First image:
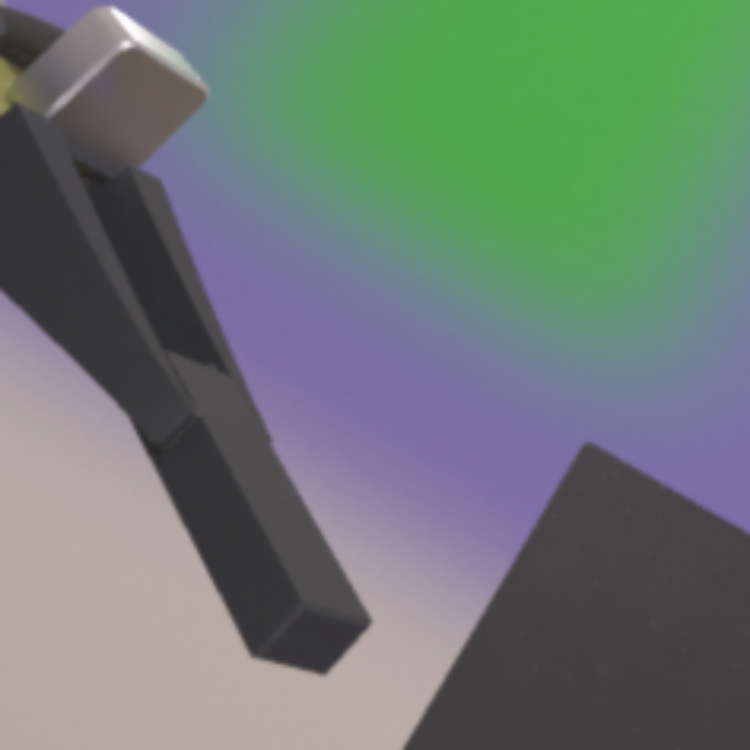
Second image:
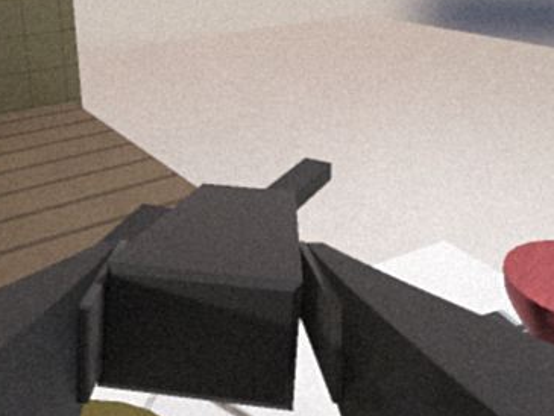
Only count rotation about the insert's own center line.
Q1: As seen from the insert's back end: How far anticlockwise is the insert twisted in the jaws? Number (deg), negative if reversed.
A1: -4.0
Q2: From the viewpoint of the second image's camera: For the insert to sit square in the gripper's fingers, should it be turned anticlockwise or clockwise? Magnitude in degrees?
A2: 4.0° anticlockwise
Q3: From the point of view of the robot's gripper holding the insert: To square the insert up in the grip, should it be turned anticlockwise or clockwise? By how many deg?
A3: 4.0° anticlockwise
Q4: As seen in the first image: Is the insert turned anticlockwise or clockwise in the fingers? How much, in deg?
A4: 4.0° anticlockwise
